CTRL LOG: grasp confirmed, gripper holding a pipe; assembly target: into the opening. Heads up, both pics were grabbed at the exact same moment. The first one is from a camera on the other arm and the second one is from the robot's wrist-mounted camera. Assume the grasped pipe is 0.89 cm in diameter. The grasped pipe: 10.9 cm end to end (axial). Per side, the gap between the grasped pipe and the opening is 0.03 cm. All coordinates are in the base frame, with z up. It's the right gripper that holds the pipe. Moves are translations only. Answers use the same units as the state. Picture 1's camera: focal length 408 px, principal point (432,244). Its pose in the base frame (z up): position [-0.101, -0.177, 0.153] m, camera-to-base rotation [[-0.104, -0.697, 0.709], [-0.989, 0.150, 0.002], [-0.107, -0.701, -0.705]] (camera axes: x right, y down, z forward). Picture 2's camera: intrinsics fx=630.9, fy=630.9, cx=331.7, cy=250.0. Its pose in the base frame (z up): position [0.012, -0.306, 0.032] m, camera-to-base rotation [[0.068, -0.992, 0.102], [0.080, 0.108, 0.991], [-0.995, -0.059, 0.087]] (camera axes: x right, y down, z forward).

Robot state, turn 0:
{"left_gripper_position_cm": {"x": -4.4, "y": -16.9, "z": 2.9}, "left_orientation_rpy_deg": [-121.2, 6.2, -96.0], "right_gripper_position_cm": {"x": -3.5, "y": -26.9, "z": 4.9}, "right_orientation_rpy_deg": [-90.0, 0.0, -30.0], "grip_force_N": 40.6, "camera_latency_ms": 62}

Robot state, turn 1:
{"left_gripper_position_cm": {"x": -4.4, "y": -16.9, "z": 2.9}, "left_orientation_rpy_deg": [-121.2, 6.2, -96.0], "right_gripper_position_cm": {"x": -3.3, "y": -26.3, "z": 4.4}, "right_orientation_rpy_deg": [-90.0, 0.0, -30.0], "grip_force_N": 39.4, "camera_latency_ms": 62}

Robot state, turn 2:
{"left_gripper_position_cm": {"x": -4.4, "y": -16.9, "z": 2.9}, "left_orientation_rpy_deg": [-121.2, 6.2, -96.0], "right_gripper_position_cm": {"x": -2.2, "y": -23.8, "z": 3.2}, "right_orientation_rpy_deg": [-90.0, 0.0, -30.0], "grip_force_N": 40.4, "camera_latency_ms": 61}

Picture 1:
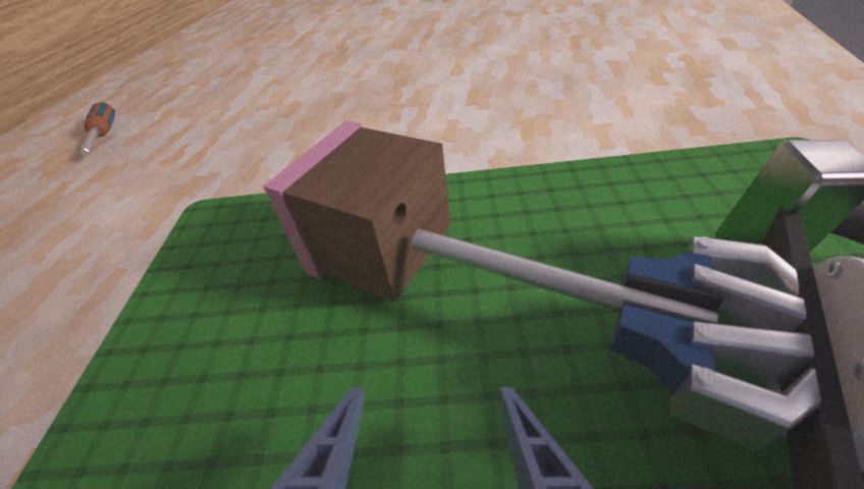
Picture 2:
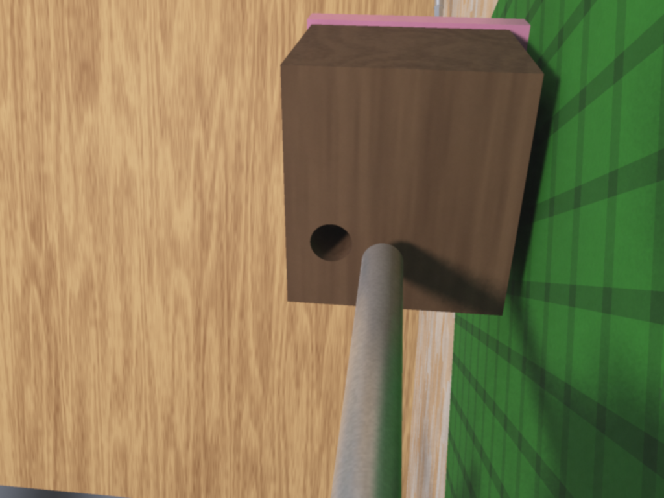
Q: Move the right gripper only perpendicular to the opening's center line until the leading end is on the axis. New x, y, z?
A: {"x": -2.2, "y": -23.8, "z": 4.4}
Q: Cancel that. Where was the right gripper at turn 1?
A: {"x": -3.3, "y": -26.3, "z": 4.4}
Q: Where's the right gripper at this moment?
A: {"x": -2.2, "y": -23.8, "z": 3.2}
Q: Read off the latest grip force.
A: 40.4 N
